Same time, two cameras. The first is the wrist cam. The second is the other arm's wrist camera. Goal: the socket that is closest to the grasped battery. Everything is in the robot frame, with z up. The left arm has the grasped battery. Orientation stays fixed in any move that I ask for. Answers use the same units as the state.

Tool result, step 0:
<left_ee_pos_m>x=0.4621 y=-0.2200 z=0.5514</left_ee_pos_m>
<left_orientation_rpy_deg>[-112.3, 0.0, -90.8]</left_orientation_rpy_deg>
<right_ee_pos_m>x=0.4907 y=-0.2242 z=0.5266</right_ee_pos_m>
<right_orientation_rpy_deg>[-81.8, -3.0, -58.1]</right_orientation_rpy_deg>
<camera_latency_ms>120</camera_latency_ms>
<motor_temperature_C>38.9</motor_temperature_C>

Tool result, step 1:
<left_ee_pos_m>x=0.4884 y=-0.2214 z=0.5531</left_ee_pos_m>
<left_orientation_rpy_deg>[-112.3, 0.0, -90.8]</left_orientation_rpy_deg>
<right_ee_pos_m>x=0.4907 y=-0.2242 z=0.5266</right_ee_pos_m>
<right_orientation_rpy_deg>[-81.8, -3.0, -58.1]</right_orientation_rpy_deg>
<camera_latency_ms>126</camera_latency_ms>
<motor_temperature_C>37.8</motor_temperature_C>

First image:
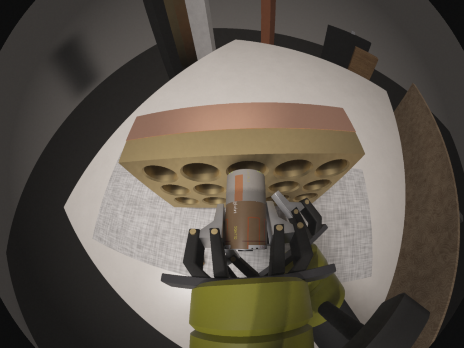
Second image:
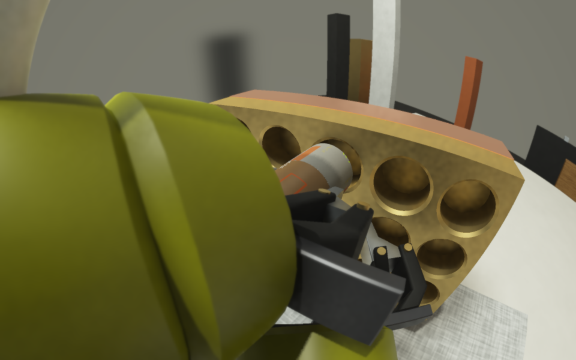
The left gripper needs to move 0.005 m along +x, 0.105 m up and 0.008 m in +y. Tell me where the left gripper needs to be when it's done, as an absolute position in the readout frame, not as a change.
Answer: x=0.4934 y=-0.2134 z=0.6581
